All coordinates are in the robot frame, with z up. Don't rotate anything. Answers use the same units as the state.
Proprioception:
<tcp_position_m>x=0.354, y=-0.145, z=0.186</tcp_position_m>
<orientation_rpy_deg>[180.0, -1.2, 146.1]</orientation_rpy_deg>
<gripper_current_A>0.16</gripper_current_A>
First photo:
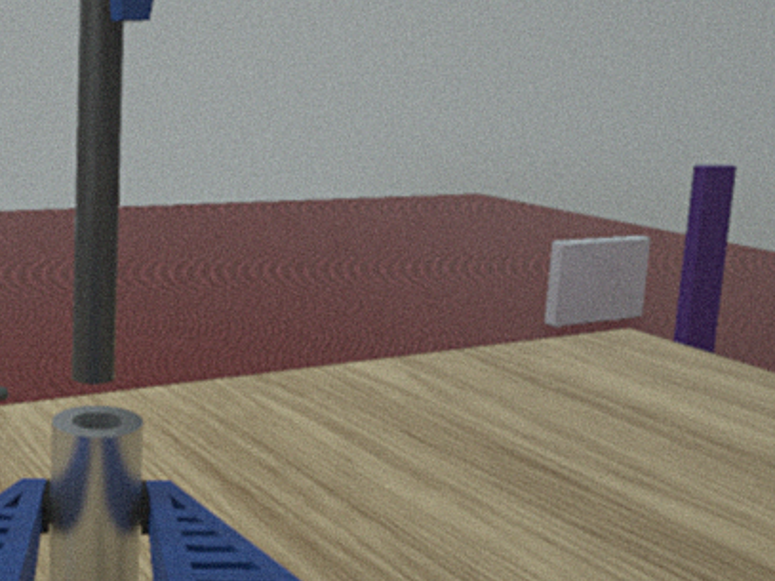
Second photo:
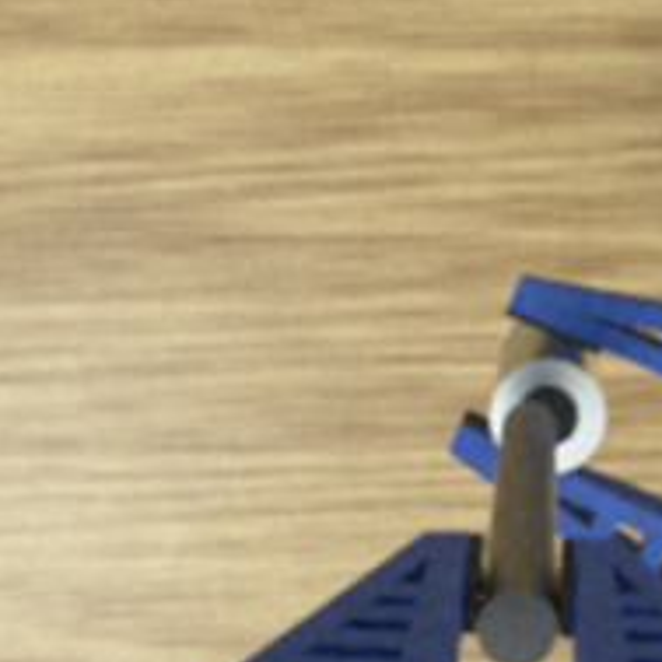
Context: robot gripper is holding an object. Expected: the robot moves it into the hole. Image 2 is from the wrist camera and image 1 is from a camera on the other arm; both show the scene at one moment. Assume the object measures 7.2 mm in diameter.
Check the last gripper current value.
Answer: 0.16 A
